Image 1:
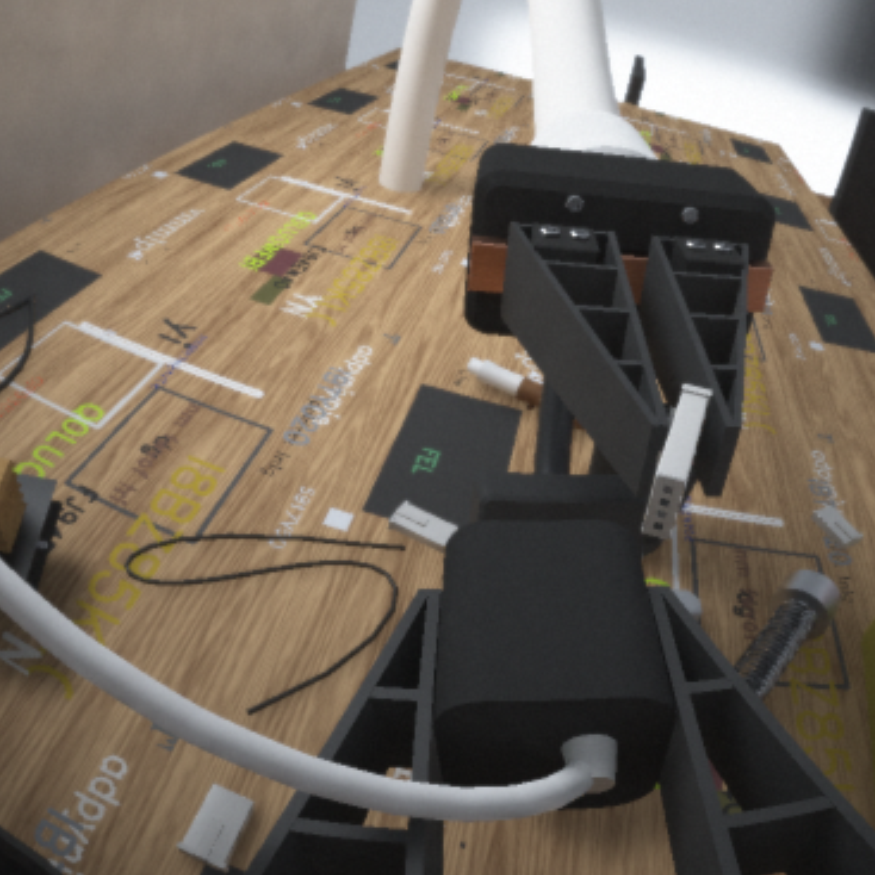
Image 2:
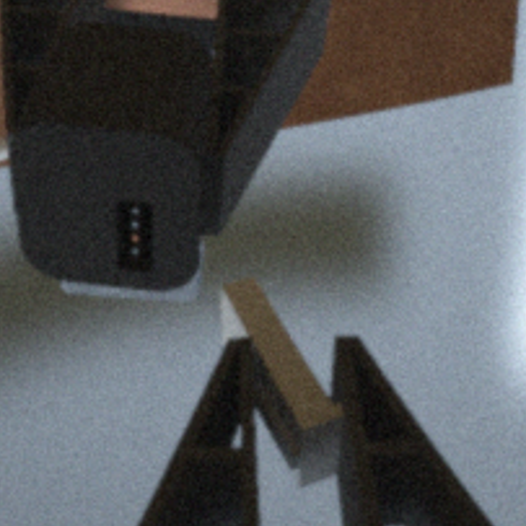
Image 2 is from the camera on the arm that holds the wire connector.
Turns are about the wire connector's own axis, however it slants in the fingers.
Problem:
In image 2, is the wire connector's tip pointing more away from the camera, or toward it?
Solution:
away
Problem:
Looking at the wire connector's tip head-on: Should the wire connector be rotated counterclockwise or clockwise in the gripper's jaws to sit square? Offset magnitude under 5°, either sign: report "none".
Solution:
none
